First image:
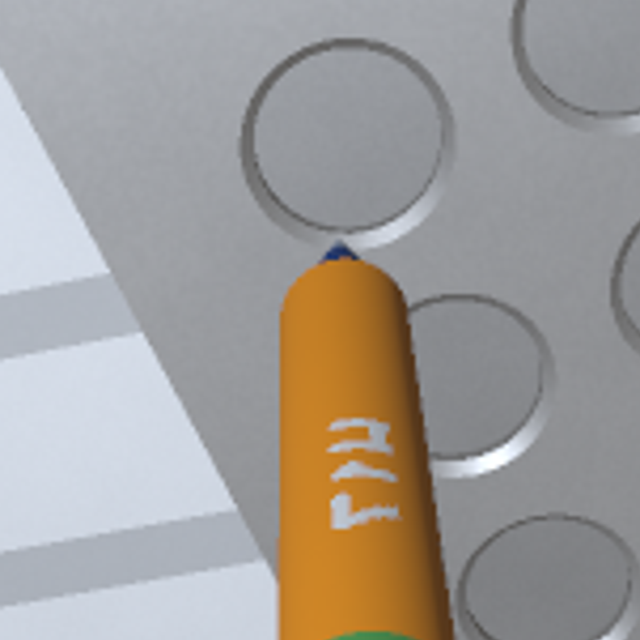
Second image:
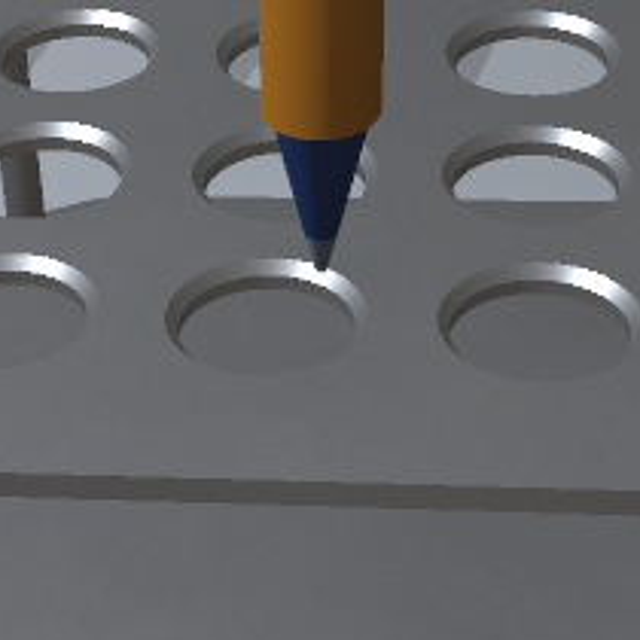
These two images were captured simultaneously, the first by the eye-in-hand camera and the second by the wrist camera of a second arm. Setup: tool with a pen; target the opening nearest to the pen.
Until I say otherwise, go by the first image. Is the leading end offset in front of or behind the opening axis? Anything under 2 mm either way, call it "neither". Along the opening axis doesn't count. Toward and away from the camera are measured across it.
behind
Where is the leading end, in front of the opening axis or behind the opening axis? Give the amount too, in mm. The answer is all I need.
behind, 6 mm
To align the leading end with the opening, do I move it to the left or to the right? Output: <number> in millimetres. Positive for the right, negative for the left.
1
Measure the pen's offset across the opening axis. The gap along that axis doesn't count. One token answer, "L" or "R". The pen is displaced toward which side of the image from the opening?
L
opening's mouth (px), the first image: (348, 147)
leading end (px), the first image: (339, 246)
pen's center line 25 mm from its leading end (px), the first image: (347, 371)
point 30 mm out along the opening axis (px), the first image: (360, 280)
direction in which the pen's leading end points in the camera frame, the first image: [0.00, -0.52, 0.85]
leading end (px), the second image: (321, 269)
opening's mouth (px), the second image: (265, 314)
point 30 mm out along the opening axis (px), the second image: (258, 5)
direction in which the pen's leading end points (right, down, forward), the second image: [0.05, 0.69, 0.72]
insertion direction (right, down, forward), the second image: [0.05, 0.69, 0.72]
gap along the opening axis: 7 mm
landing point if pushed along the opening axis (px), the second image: (321, 337)
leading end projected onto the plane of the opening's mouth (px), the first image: (337, 216)
